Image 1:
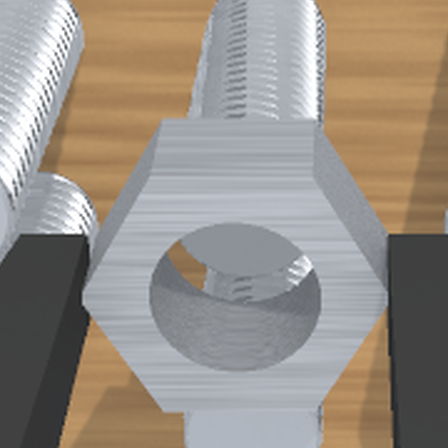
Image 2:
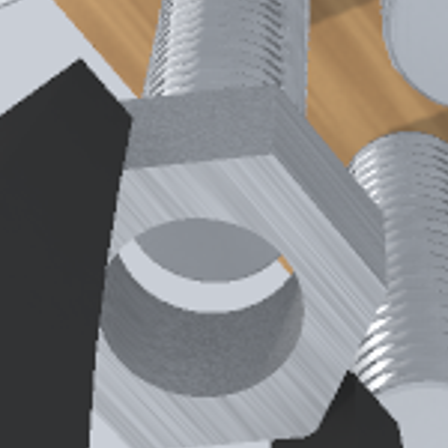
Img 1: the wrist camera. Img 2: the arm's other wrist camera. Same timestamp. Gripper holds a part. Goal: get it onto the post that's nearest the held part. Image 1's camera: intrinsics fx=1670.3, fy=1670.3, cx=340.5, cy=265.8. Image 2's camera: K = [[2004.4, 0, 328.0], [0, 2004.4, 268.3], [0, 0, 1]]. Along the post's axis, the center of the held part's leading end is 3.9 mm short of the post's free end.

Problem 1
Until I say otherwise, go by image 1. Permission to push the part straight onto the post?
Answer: Yes. It's lined up and straight, so slide it straight on.
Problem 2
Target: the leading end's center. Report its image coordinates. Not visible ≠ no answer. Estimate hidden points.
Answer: x=242, y=232
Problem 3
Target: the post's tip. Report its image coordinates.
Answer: x=245, y=215
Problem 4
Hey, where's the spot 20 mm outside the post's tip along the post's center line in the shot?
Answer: x=233, y=311
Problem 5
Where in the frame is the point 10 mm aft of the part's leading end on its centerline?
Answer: x=237, y=280
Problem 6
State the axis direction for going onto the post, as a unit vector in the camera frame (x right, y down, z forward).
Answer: [0.00, -0.48, 0.88]
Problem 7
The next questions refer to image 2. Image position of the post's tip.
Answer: x=212, y=208
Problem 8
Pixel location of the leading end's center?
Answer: x=209, y=229
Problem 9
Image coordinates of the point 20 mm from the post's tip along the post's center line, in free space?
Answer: x=198, y=326
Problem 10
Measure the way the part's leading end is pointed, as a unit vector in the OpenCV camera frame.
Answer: [0.00, -0.48, 0.88]
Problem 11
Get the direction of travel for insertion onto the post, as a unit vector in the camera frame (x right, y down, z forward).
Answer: [0.00, -0.49, 0.87]
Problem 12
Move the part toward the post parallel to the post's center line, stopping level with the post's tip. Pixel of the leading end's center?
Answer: x=212, y=208
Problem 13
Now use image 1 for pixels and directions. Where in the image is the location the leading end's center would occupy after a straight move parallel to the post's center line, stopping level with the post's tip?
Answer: x=244, y=215
